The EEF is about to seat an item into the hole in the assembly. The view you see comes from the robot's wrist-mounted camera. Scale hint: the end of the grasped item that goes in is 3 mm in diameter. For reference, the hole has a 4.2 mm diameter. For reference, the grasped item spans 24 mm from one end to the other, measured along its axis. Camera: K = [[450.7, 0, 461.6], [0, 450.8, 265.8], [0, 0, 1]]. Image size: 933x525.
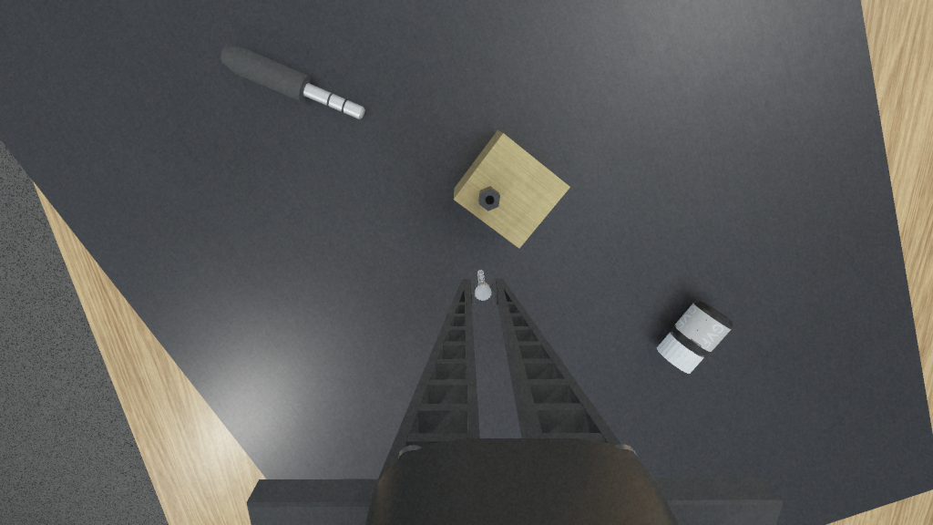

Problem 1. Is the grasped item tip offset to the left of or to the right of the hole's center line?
left

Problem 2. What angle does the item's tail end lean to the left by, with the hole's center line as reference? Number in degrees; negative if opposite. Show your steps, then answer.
Tip at (480, 272)
20 mm back along its center line: (482, 288)
If it were straight, that would be at (482, 288)
The difference has a component of 0.0 px to the left
At about 2.39 px/mm, that's 0.0 / 2.39 = 0.0 mm
Its tail end leans asin(0.0 / 20) = 0° that way
Answer: 0

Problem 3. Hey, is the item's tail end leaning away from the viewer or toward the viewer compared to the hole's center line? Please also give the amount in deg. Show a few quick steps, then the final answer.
Tip at (480, 272)
20 mm back along its center line: (482, 288)
If it were straight, that would be at (482, 288)
The difference has a component of 0.0 px away from the viewer
At about 2.22 px/mm, that's 0.0 / 2.22 = 0.0 mm
Its tail end leans asin(0.0 / 20) = 0° that way
Answer: 0 degrees

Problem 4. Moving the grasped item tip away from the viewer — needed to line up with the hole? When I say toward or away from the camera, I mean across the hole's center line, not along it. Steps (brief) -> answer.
Tip at (480, 272), hole at (489, 200)
Gap along the axis ≈ 6.7 mm
Pushed straight in, it lands at (479, 268)
Its miss has a component of 64.5 px away from the viewer
Scale that way ≈ 2.09 px/mm
Offset = 64.5 / 2.09 = 30.9 mm
Answer: no

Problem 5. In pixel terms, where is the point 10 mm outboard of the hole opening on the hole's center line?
(491, 204)

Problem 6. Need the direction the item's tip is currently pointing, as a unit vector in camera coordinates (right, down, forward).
[0.00, -0.32, 0.95]
